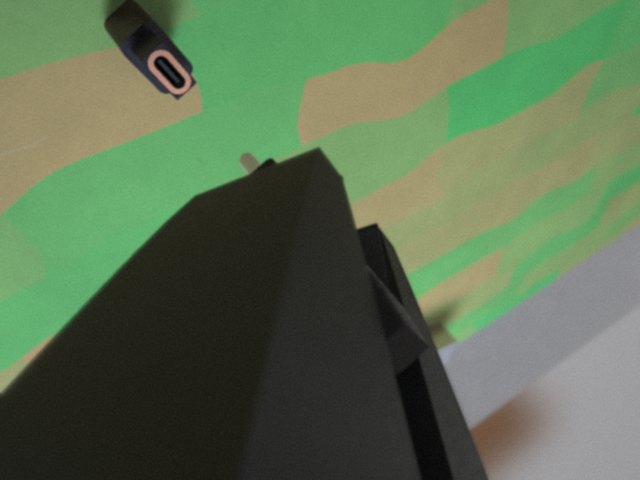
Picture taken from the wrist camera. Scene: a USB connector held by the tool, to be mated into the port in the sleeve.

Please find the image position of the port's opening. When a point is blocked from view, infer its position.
[170, 72]
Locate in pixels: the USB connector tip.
[255, 168]
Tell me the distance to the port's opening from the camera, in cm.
11.8 cm
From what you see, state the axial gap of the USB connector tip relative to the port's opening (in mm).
42.7
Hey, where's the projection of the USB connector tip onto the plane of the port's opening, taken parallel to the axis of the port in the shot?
[172, 70]
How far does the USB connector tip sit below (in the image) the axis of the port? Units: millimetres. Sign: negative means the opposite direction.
-0.4
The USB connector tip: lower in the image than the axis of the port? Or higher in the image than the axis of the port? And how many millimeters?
0.4 mm higher
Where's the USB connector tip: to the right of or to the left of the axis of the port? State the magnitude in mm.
0.6 mm right
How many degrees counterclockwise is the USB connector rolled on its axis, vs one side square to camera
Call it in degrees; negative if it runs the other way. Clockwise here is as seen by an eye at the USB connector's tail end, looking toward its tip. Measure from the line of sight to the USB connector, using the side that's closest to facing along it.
5
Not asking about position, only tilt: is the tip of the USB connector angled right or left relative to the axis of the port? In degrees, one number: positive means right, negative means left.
1
